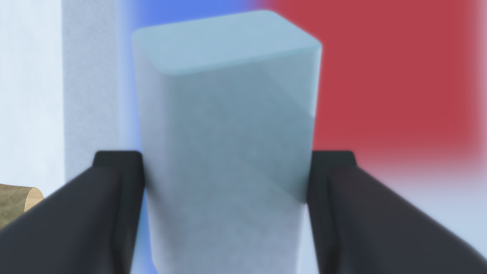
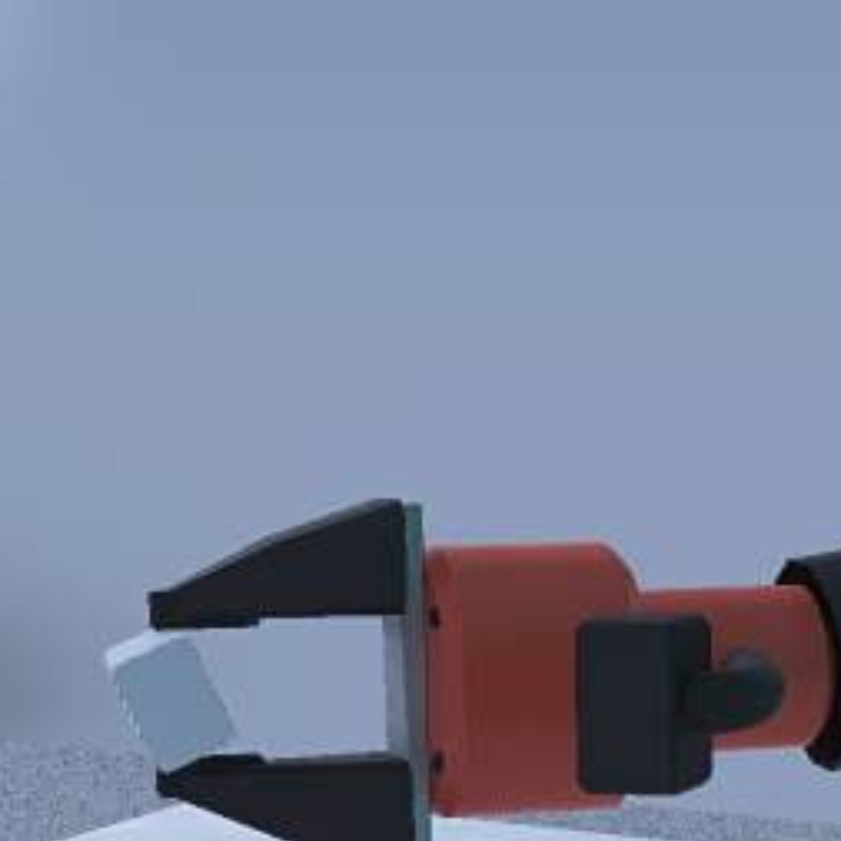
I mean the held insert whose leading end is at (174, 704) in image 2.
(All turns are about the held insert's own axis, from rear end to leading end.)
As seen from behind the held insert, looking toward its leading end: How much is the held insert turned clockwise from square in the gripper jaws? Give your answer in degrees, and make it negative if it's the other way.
24
